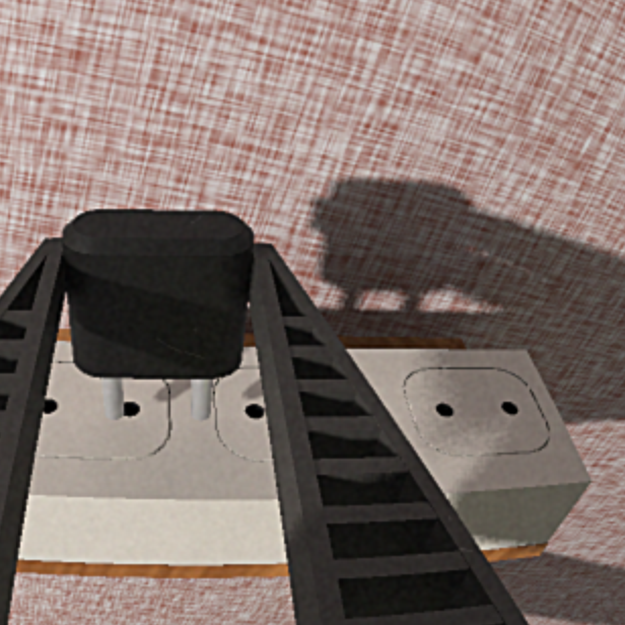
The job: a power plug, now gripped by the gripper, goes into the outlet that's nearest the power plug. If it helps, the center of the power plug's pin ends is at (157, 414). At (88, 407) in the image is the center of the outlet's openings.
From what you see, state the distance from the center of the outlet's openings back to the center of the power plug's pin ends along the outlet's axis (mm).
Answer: 5
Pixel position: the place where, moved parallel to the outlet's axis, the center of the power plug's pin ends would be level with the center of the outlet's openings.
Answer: (156, 428)
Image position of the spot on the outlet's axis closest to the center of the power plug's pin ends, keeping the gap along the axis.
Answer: (88, 393)
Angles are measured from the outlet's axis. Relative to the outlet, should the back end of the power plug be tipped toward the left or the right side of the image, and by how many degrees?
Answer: Toward the right side, 2 degrees
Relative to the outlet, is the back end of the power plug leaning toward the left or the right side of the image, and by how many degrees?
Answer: Toward the left side, 2 degrees
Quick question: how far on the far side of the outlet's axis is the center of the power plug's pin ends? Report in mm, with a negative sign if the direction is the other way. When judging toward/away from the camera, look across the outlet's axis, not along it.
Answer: -6
